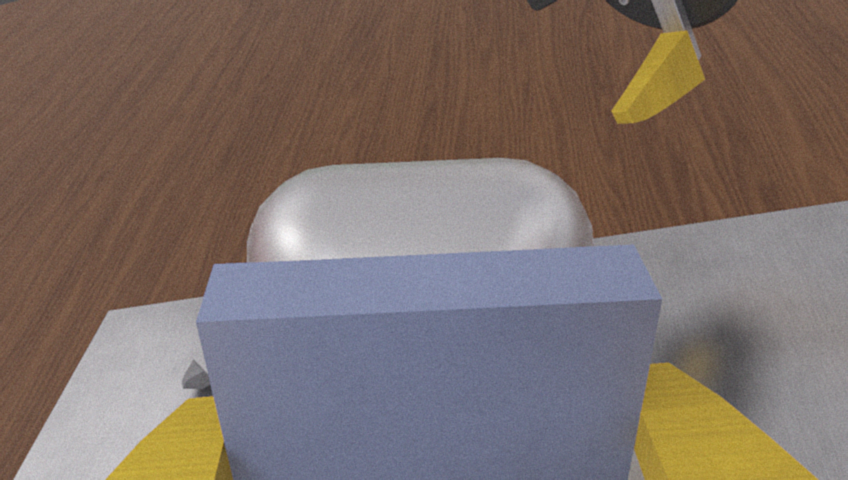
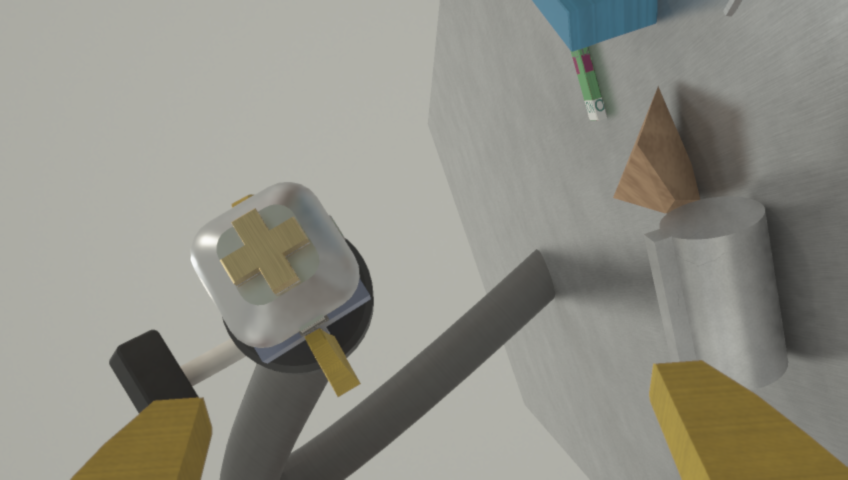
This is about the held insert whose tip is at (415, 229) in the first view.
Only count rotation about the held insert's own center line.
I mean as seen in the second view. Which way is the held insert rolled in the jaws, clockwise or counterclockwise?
counterclockwise
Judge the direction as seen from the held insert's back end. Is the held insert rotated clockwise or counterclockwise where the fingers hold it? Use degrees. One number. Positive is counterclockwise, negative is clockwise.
-2.1
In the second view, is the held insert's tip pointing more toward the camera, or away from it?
toward
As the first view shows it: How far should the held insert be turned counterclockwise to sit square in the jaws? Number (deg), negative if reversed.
2.1
